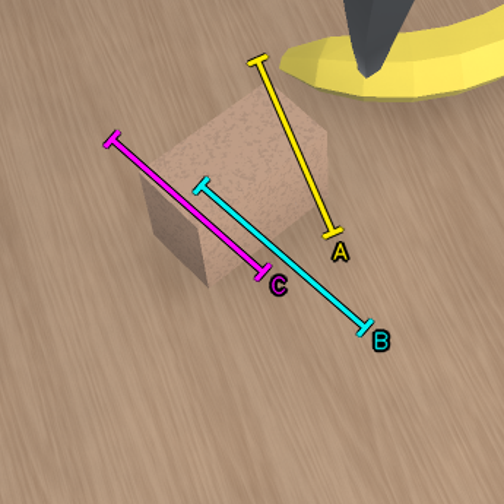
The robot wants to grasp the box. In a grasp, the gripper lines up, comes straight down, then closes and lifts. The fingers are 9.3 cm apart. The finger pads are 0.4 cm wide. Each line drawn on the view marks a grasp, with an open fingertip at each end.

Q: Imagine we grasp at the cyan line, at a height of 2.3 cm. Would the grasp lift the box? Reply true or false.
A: false
